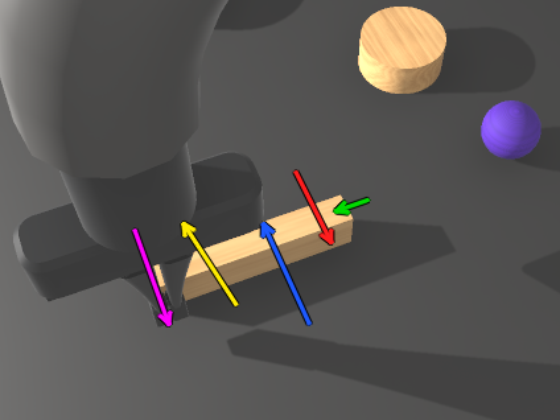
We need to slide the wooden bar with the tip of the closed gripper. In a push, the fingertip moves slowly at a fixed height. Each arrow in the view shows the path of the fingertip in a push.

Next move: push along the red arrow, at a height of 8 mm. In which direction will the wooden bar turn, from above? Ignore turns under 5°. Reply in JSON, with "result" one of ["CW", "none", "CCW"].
{"result": "CW"}
